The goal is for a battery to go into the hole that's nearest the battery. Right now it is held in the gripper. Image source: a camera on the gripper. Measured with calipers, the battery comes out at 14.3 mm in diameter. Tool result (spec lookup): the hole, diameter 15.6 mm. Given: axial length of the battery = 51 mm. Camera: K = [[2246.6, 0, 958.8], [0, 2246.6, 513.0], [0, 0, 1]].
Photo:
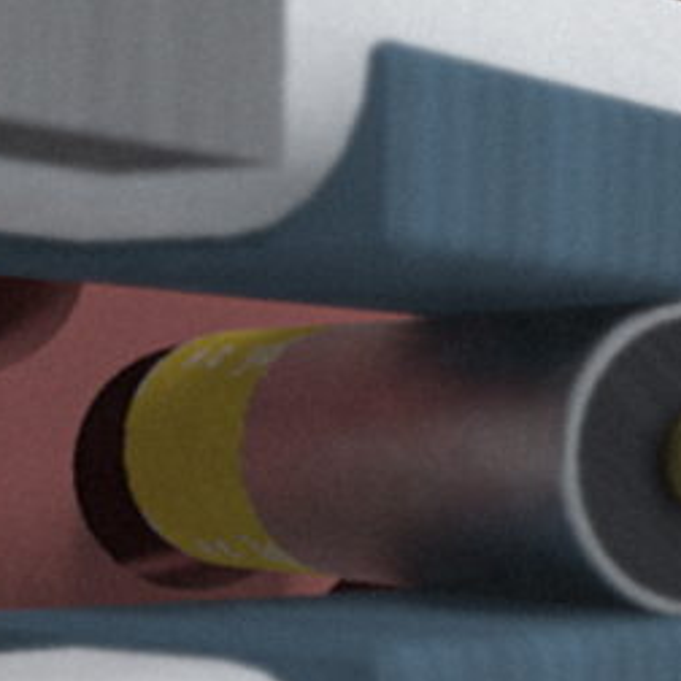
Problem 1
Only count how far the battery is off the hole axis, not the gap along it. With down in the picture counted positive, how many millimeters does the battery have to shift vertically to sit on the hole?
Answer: 1 mm

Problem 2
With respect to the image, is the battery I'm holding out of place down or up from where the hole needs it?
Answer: up

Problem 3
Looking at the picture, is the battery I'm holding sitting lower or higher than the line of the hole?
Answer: higher
